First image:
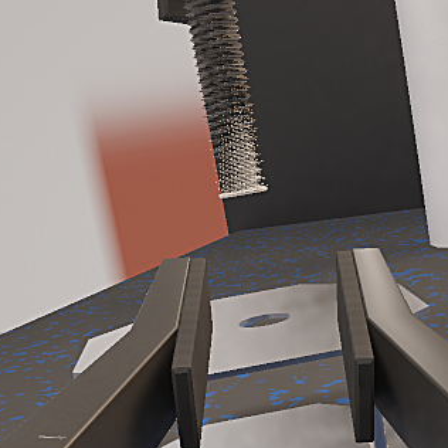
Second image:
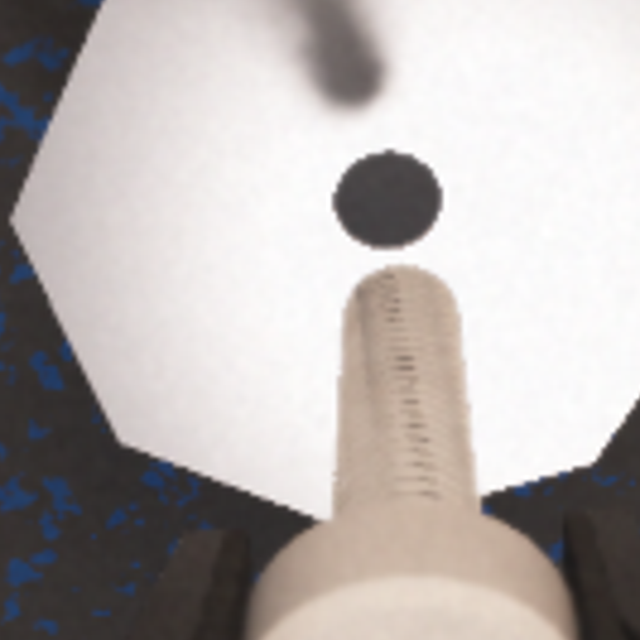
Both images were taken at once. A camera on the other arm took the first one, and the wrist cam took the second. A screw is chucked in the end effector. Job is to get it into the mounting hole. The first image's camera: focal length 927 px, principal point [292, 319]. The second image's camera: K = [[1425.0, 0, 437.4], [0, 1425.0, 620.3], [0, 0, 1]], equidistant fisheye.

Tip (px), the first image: [243, 194]
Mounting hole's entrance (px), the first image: [264, 320]
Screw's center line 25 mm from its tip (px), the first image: [229, 114]
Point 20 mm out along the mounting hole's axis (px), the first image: [253, 259]
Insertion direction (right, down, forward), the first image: [0.16, 0.96, 0.21]
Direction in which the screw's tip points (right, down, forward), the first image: [0.17, 0.97, 0.16]
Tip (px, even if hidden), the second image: [401, 315]
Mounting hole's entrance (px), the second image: [388, 201]
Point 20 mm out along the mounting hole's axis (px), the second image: [394, 253]
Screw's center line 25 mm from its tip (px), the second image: [403, 407]
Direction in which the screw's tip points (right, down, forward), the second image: [-0.03, -0.61, 0.79]
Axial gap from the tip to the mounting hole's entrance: 41.0 mm
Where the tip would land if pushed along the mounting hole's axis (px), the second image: [386, 198]
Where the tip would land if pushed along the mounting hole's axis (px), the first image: [265, 319]

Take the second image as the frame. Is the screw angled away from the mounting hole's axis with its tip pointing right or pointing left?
Right

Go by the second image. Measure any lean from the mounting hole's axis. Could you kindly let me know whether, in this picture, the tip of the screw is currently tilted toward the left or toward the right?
The tip is tilted toward the right.

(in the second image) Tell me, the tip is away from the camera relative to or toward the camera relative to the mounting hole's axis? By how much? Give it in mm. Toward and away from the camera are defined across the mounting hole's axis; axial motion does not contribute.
Toward, 0.6 mm

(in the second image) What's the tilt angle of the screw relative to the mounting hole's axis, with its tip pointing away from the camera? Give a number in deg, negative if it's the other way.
2
